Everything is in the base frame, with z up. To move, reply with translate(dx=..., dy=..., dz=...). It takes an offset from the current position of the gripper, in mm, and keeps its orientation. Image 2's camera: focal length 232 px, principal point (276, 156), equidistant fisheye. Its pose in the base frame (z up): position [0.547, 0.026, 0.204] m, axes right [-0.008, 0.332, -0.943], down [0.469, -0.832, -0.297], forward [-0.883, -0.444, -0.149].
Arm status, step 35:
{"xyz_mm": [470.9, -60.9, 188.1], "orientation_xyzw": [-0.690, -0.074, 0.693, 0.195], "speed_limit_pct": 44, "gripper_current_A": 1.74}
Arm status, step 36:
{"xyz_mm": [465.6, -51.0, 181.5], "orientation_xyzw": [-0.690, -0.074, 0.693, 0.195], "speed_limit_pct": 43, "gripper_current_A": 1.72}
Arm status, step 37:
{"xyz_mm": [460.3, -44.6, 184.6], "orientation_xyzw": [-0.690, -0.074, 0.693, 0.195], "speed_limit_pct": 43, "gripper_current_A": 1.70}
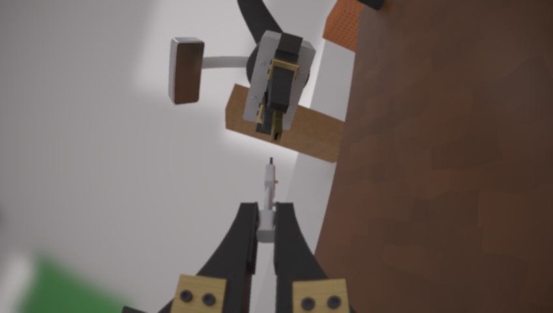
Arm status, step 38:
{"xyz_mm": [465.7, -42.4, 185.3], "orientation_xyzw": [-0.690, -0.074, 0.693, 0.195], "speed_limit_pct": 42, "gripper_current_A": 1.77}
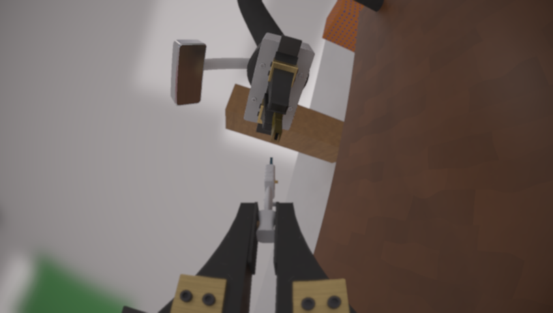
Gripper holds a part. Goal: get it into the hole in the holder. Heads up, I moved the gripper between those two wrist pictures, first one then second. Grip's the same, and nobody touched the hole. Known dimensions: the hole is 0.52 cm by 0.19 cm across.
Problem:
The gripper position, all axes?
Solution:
[465.7, -42.4, 185.3]

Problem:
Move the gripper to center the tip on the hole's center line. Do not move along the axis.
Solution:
translate(dx=1.4, dy=9.1, dz=0.5)
